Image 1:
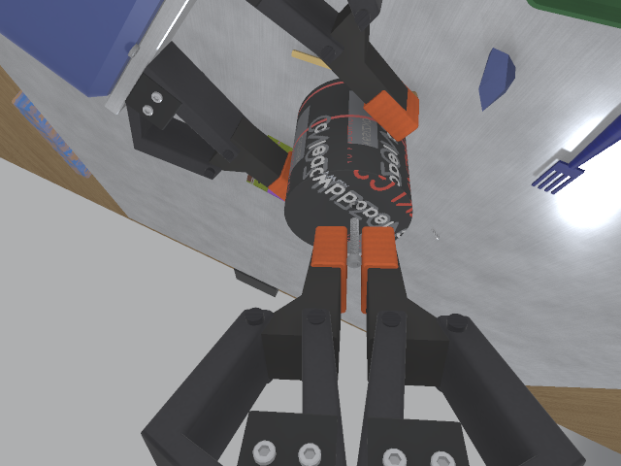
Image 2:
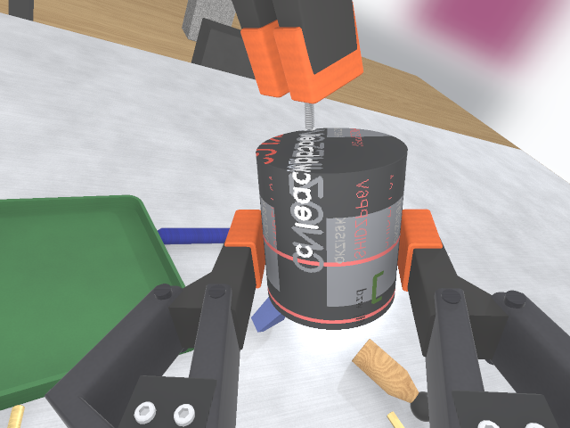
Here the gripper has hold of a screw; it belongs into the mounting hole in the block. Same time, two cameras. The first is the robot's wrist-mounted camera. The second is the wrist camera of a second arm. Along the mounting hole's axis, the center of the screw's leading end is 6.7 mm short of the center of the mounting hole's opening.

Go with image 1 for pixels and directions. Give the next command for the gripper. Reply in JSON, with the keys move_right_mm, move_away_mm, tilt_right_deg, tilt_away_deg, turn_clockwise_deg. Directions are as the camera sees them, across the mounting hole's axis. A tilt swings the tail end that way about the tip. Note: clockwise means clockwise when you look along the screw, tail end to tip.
{"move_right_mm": 0.0, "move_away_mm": 0.0, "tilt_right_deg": 0, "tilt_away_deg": 0, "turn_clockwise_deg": 0}
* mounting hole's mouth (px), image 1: [354, 205]
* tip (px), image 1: [354, 220]
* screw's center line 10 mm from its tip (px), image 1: [354, 243]
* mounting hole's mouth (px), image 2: [310, 149]
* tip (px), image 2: [309, 128]
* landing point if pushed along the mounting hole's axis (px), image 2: [310, 149]
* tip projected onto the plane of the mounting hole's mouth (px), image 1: [354, 205]
